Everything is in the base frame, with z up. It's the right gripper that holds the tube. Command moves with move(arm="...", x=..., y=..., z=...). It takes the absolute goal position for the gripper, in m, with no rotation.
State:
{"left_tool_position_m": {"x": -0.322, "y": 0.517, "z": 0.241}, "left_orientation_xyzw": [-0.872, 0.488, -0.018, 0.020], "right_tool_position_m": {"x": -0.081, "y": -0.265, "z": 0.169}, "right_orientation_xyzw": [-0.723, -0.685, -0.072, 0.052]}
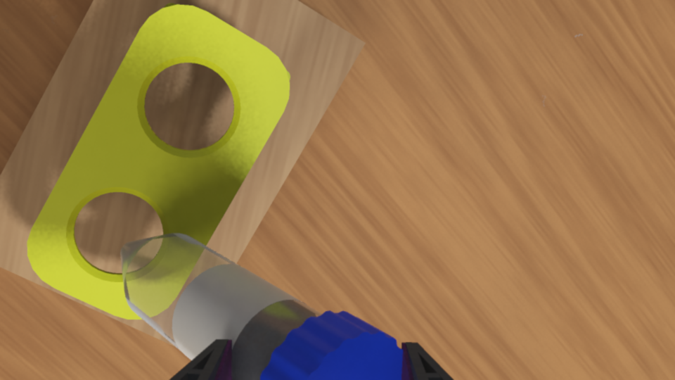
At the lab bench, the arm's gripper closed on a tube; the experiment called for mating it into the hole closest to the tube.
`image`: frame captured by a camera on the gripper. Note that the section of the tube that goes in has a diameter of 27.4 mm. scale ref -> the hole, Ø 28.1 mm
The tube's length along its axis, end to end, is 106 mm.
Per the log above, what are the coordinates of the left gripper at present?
{"x": -0.322, "y": 0.517, "z": 0.241}
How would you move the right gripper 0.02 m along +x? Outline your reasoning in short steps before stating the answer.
Now at {"x": -0.081, "y": -0.265, "z": 0.169}
Move by {"x": 0.020, "y": 0.000, "z": 0.000}
x: -0.081 + 0.020 = -0.061
y: -0.265 + 0.000 = -0.265
z: 0.169 + 0.000 = 0.169
Answer: move(arm="right", x=-0.061, y=-0.265, z=0.169)
